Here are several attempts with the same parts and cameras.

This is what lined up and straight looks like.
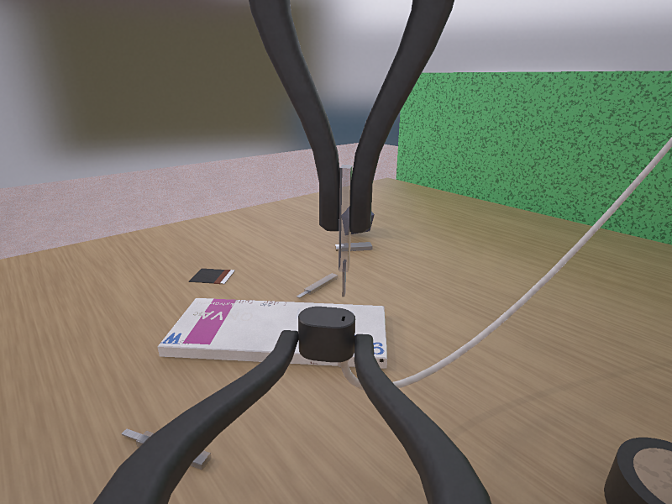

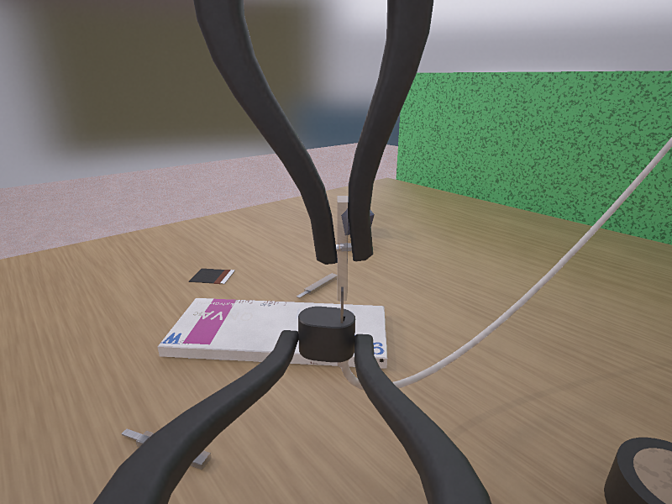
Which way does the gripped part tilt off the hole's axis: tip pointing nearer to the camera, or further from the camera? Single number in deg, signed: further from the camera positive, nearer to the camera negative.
+4

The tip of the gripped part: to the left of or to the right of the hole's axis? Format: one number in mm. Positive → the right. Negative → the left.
-1

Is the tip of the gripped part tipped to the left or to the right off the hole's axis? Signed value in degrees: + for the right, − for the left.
+1

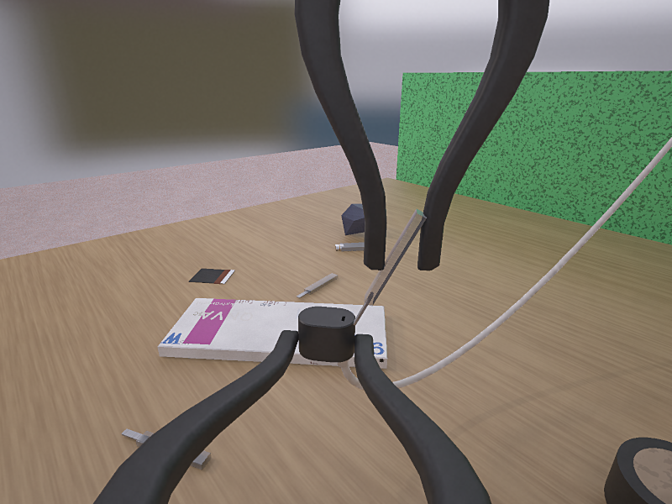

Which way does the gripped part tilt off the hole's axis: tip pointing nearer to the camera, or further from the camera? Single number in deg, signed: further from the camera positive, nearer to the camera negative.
+1

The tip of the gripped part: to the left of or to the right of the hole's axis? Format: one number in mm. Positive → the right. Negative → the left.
+5

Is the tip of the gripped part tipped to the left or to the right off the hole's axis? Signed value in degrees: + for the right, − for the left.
-26

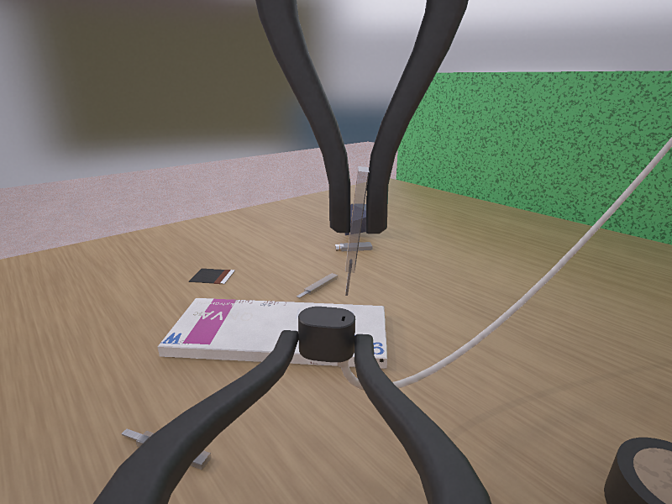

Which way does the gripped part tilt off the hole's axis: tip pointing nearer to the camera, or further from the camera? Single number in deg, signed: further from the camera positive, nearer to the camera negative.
+4

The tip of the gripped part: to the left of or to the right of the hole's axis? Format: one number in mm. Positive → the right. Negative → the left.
+1

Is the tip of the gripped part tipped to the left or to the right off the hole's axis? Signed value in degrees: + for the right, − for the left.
-6

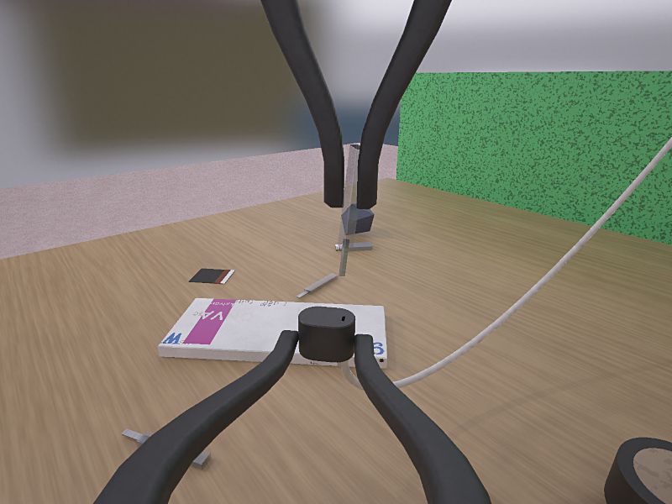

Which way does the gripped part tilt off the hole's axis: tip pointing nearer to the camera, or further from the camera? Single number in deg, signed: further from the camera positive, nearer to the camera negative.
-20

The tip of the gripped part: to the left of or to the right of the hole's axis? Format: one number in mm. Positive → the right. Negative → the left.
-1

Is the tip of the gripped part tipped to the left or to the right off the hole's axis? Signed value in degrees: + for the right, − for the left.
-6

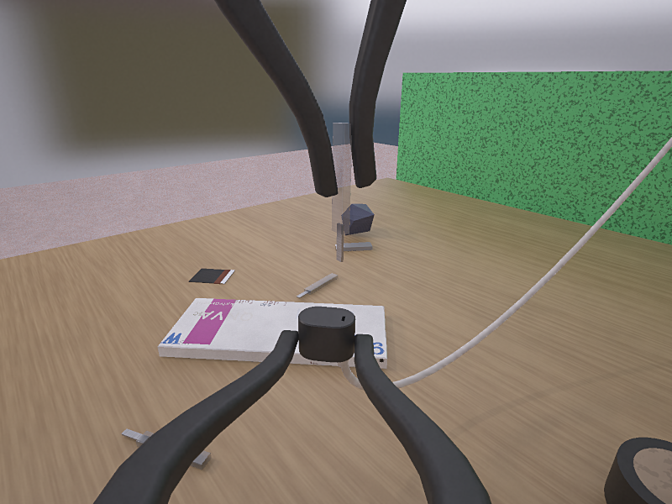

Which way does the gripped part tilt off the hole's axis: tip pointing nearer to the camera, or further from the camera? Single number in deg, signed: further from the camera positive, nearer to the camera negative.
-2

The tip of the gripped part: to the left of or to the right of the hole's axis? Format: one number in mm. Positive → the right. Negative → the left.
-2

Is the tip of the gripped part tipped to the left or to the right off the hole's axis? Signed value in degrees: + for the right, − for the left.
0

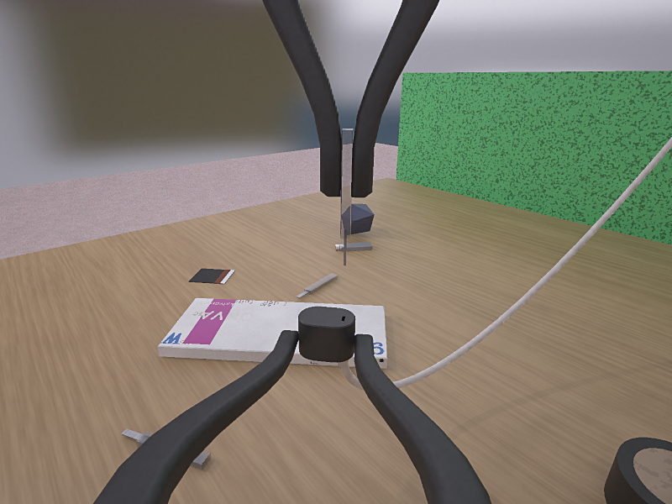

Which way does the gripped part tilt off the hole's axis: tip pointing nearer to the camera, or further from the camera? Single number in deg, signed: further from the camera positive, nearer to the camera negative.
0

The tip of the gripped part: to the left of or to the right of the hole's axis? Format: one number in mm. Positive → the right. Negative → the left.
0

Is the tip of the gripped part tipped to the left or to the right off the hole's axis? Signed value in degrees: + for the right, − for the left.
0

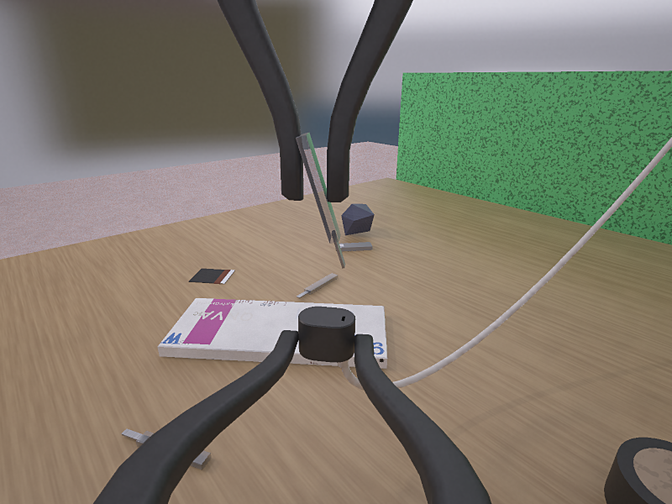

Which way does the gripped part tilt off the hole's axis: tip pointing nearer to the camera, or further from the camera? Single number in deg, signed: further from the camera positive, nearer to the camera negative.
+2

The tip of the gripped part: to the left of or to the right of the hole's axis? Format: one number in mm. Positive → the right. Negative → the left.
0

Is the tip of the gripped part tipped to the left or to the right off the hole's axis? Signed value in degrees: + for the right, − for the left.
+17
